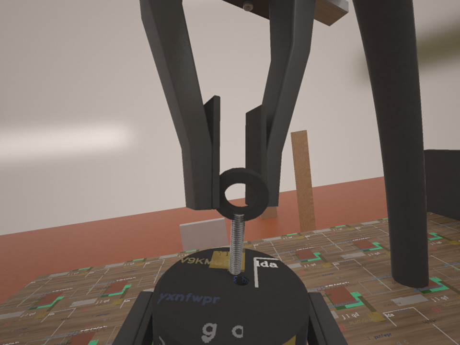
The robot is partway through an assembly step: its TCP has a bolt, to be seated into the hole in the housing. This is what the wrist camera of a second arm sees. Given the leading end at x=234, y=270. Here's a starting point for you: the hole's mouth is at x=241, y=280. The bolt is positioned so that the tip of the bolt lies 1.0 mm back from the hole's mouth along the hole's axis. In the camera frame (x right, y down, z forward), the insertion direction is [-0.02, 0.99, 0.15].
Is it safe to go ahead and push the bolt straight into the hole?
Not yet. Swing the bolt's back end 2° left and 16° away from the camera, pivoting on its leading end. Shift the bolt 2.5 mm right and 4.7 mm toward the camera. Then slide it straight in.
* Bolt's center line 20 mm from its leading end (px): x=237, y=230
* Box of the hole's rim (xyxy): [233, 275, 248, 285]
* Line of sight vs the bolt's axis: 43°
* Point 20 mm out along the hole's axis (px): x=242, y=230
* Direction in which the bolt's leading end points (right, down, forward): [-0.05, 0.91, 0.41]
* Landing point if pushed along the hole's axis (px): x=234, y=272
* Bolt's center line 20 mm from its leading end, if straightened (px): x=236, y=223
